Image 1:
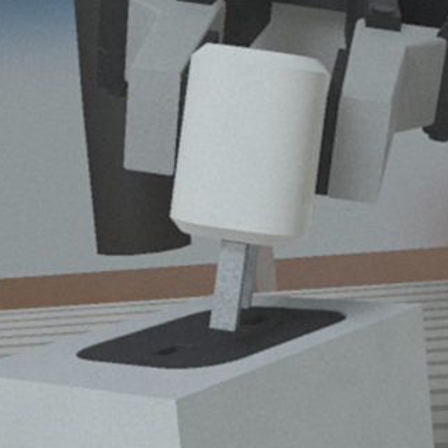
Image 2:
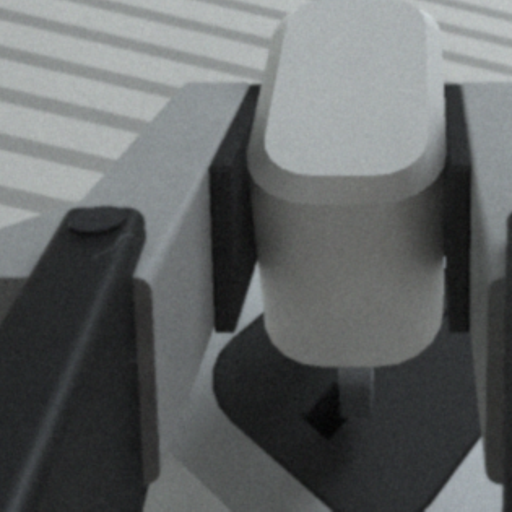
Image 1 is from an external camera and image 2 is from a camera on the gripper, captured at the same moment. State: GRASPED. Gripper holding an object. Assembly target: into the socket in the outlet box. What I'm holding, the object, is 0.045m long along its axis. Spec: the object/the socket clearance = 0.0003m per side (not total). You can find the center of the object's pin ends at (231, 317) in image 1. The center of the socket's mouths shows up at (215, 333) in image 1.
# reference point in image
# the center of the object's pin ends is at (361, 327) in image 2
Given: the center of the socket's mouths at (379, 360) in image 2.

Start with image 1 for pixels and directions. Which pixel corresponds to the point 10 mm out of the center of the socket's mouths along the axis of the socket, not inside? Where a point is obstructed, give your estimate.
(209, 276)

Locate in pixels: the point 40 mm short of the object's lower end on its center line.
(263, 85)

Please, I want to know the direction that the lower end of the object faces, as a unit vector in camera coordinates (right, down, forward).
[-0.14, 0.99, 0.06]

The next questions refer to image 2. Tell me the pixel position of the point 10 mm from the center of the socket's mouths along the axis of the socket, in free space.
(395, 311)

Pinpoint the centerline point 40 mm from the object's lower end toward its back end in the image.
(353, 108)

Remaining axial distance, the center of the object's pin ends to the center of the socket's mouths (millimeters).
3 mm

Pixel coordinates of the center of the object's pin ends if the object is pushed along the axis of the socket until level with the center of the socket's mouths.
(357, 342)

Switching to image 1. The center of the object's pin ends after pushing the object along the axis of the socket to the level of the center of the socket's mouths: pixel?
(233, 335)

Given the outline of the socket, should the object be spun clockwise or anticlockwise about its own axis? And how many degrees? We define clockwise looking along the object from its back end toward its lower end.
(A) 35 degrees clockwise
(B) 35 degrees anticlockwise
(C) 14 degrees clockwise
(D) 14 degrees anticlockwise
A

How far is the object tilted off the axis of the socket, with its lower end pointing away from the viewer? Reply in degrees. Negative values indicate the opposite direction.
0

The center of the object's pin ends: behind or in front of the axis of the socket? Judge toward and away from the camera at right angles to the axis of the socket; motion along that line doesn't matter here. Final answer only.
In front

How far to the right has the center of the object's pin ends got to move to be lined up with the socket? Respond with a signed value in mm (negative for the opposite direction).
-3

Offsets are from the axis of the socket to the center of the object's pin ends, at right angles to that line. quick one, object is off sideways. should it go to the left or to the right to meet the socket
to the left

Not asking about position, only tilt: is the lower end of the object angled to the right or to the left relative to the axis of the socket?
Left

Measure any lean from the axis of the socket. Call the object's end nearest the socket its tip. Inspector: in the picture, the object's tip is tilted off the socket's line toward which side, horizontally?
Left
